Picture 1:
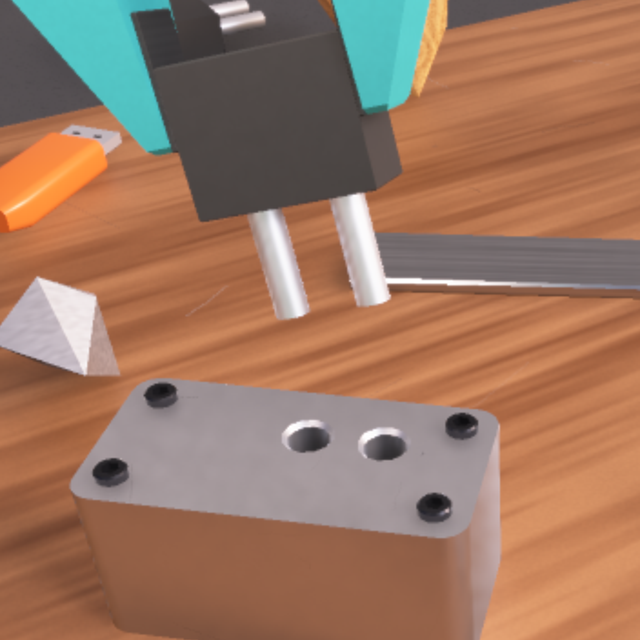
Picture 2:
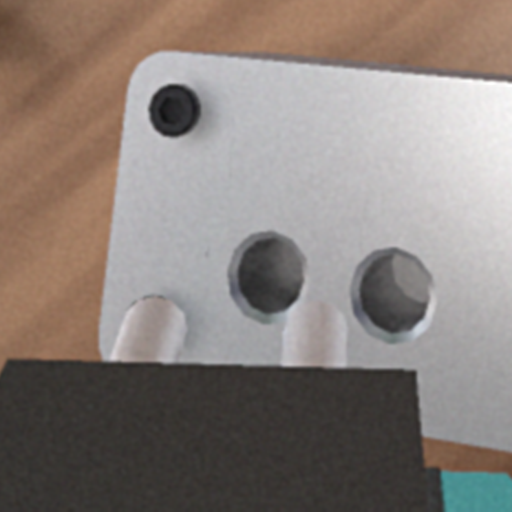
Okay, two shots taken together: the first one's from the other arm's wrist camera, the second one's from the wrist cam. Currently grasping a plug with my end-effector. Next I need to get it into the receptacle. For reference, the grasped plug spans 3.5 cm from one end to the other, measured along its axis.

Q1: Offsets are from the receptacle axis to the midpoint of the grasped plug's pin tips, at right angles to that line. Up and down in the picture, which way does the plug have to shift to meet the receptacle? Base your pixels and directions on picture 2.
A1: Down
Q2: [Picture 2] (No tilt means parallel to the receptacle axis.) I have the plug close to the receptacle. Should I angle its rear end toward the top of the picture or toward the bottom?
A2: Top
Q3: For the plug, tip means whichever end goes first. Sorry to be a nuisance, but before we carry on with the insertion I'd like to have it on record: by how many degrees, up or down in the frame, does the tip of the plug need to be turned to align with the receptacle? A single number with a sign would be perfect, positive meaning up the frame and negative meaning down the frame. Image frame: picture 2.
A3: -17°
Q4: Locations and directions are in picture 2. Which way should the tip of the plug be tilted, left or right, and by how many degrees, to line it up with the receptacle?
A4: Right, 13 degrees
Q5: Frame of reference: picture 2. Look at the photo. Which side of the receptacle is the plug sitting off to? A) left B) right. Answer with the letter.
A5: A
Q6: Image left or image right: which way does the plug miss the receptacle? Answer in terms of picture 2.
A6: Image left
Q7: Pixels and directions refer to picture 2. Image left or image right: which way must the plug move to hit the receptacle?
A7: Image right
